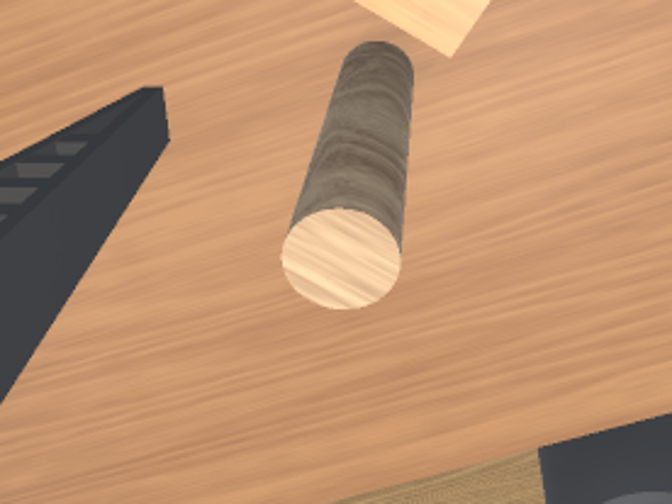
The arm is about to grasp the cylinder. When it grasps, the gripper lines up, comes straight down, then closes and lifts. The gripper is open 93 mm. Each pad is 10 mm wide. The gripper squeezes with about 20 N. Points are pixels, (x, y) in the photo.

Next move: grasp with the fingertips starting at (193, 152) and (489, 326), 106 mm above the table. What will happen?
It's held firmly, and lifts cleanly.
